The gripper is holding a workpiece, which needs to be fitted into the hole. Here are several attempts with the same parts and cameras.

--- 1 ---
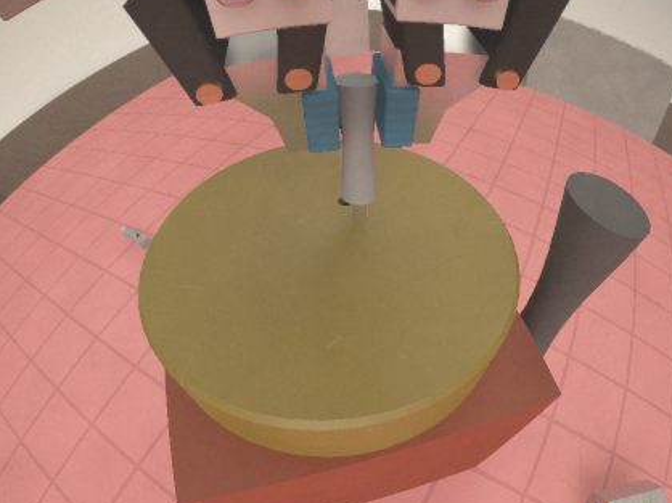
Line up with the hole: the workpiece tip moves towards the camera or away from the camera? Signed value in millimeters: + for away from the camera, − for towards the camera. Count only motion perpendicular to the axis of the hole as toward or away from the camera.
8.8
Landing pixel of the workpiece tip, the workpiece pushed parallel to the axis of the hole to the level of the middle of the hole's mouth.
[359, 221]

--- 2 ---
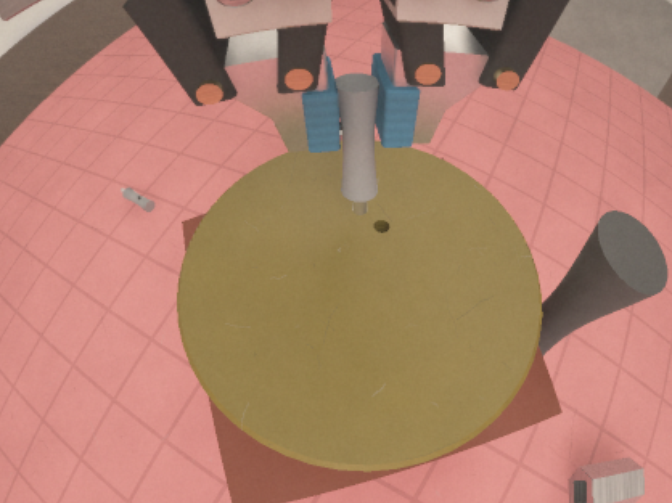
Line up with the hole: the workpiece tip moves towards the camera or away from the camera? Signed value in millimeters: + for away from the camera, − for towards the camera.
-0.1
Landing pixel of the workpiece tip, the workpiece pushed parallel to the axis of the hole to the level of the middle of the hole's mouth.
[359, 223]

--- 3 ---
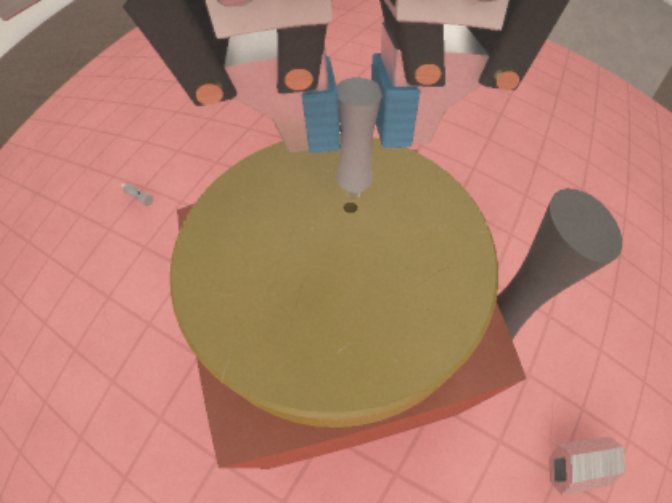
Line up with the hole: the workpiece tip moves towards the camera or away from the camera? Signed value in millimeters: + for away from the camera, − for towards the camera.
6.2
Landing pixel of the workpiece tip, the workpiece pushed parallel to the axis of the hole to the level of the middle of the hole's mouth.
[353, 223]

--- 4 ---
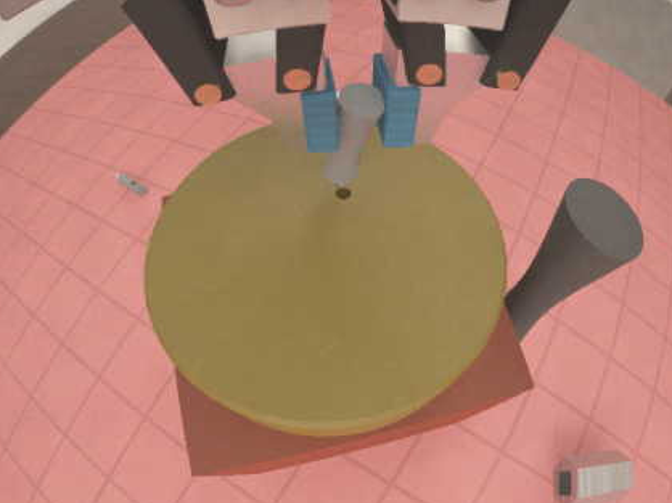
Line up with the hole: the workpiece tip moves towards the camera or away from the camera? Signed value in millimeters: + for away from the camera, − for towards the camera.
-1.8
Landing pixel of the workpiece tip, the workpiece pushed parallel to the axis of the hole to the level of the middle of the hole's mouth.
[337, 188]

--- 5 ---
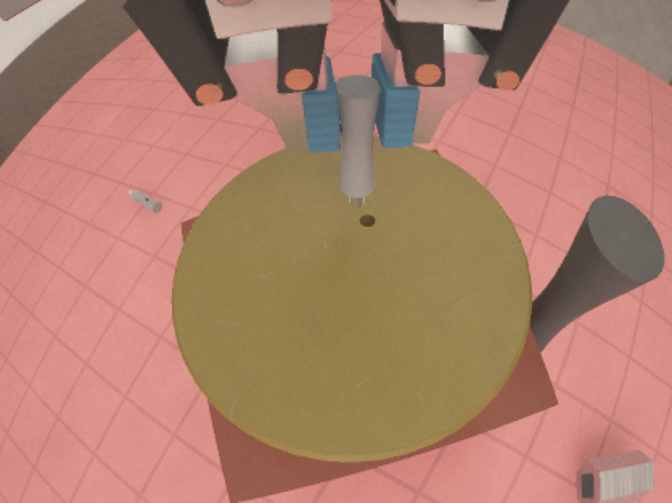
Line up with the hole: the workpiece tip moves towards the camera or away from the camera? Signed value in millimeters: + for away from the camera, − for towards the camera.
-1.8
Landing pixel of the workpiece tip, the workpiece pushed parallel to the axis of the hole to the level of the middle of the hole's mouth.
[357, 215]

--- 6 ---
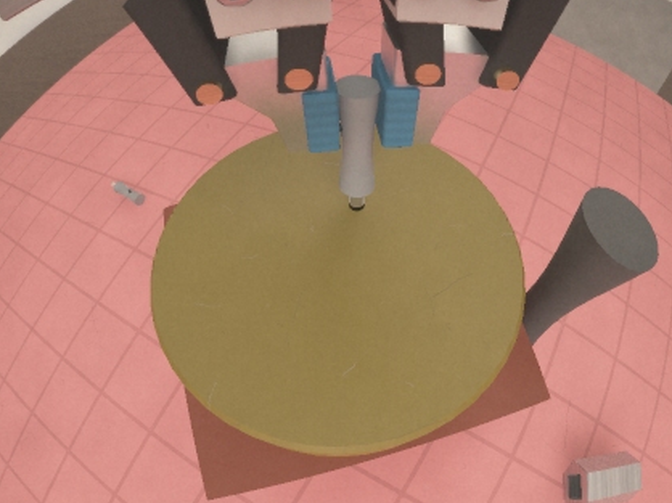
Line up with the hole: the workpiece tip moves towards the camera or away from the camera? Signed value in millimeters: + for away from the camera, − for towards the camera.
0.0
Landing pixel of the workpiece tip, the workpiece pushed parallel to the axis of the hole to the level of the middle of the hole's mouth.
[356, 204]

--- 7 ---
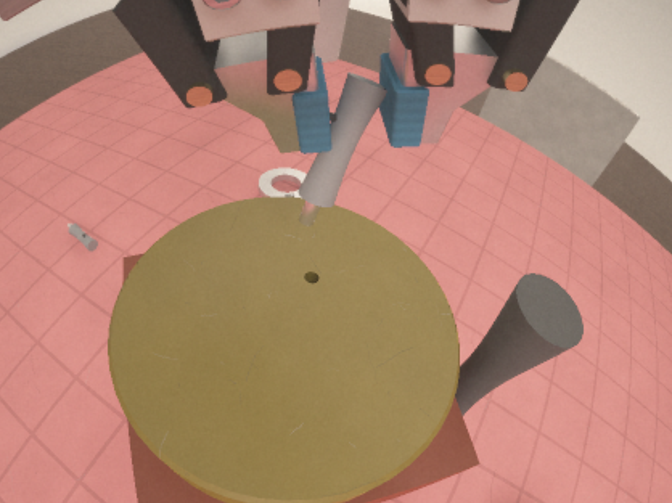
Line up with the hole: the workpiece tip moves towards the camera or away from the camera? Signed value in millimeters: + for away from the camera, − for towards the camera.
1.2
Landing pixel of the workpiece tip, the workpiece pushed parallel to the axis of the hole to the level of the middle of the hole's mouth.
[296, 278]

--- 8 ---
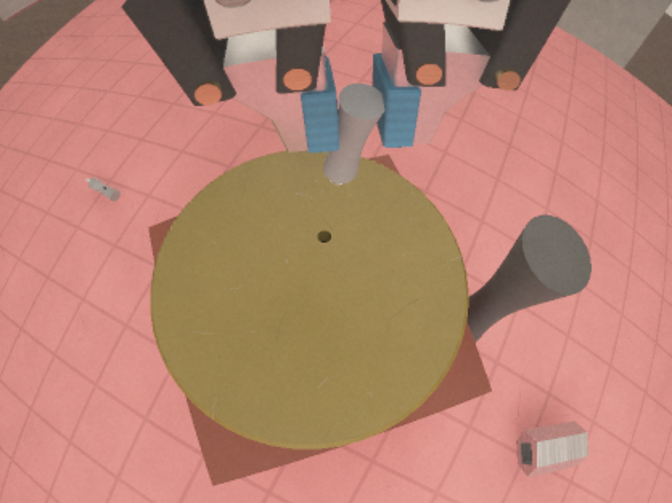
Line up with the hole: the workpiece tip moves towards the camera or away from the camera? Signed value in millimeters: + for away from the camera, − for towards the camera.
-8.3
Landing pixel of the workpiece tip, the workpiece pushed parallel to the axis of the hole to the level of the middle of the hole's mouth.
[334, 214]
